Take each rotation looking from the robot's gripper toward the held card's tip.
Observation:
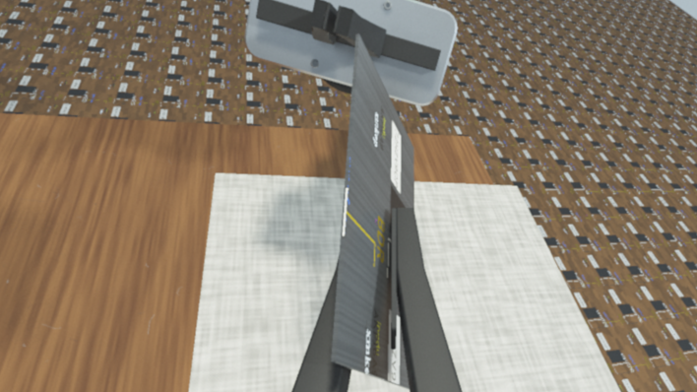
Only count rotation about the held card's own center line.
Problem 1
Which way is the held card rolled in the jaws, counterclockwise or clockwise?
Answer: counterclockwise
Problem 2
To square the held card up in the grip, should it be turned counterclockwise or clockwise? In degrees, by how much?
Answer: clockwise, 18.7°
